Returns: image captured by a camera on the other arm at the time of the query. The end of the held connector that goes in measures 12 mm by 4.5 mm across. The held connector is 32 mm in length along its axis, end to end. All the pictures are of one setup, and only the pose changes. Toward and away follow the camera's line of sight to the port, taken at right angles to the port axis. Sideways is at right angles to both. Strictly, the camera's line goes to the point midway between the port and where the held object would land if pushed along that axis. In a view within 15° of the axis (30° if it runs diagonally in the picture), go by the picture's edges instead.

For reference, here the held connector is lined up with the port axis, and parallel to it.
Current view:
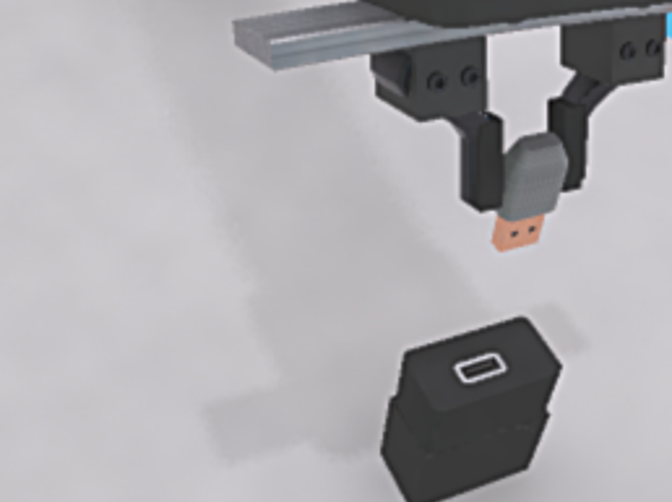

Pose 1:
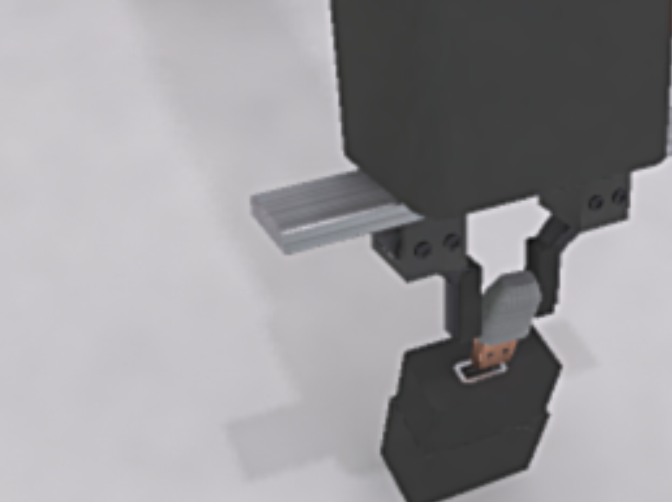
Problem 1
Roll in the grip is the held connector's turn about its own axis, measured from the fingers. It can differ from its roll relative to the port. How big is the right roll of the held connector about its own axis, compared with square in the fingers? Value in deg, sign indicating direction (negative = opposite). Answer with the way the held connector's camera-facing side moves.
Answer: 0
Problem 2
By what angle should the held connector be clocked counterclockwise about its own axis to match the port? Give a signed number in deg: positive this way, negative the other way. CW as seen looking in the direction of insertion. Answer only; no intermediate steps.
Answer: 0
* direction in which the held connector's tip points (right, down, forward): [-0.07, 0.72, 0.69]

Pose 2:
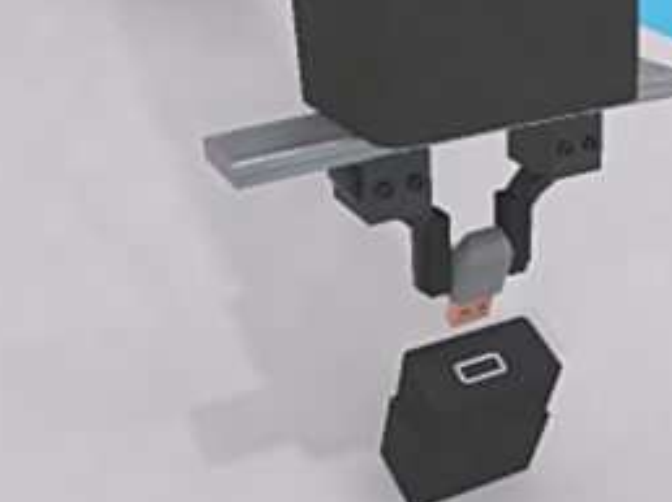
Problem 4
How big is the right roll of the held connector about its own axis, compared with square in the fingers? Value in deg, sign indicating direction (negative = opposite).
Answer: 0
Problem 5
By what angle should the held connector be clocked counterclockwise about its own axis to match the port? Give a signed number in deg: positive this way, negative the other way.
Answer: 0
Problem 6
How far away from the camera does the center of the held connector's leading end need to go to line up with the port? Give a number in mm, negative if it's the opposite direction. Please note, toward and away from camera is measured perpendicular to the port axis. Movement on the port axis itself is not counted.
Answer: -1
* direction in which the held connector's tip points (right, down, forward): [0.02, 0.63, 0.77]

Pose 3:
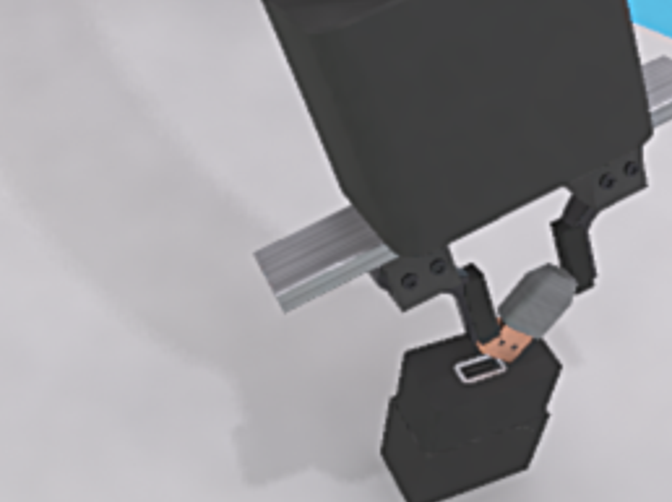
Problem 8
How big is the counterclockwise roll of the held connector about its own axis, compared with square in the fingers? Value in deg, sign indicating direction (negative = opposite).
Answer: -12
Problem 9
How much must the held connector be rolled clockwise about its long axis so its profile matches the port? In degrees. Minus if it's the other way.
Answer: -12
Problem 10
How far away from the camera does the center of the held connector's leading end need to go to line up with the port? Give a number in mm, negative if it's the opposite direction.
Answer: -2
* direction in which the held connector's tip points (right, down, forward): [-0.49, 0.71, 0.51]

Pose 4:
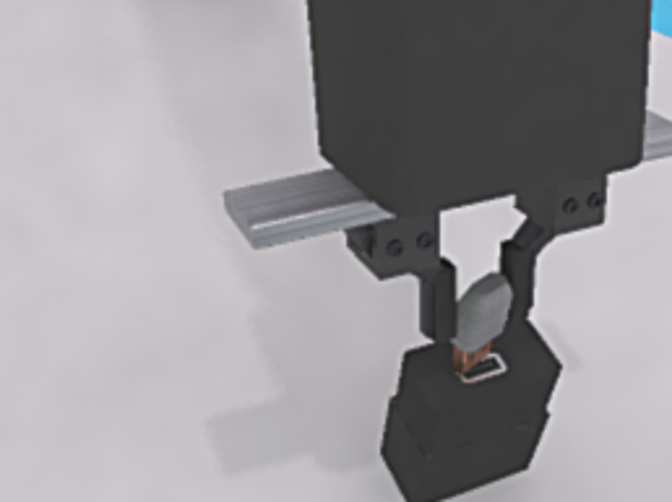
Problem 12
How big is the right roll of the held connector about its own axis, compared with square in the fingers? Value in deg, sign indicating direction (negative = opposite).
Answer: 18
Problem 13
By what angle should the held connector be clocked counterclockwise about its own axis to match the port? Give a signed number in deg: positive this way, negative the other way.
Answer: -17
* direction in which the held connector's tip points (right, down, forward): [0.00, 0.67, 0.74]

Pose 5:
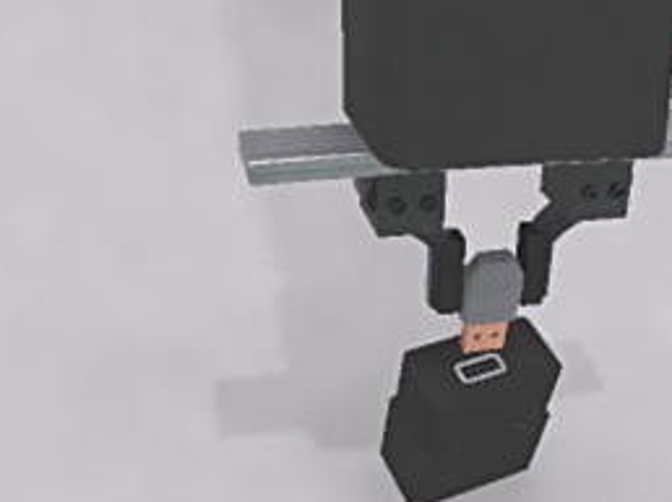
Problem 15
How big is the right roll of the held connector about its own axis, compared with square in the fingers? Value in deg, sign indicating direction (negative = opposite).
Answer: 0
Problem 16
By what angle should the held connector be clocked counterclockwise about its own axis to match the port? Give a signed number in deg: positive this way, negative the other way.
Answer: 12
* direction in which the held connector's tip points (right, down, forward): [0.04, 0.75, 0.66]

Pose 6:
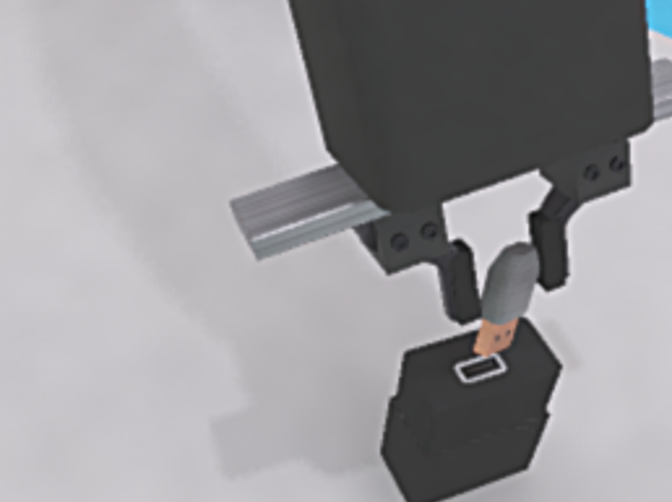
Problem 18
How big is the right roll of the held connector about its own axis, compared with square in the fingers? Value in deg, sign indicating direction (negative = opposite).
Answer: 25
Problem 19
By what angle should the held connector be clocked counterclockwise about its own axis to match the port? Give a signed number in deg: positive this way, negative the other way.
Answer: -19
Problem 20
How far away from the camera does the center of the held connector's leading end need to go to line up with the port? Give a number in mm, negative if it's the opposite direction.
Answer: 2
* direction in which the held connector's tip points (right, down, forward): [-0.11, 0.84, 0.53]

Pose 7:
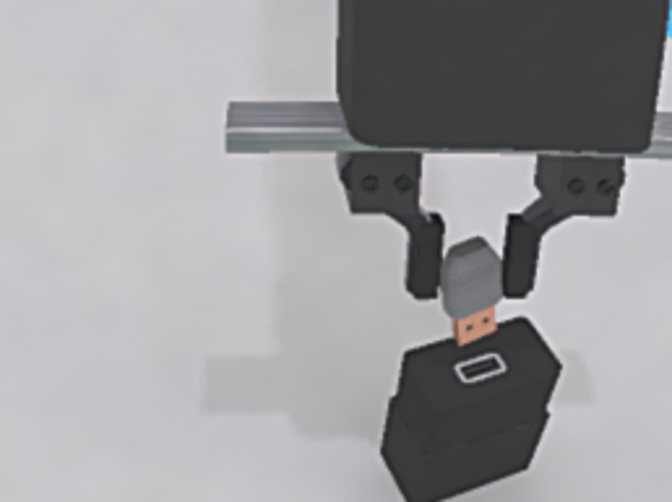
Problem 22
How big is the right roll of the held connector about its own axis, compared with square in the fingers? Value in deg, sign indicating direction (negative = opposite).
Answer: 19
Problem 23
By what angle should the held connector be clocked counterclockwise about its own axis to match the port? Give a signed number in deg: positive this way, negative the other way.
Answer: 0
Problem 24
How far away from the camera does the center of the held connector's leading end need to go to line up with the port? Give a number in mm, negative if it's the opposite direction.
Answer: -1
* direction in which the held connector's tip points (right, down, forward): [0.21, 0.72, 0.67]
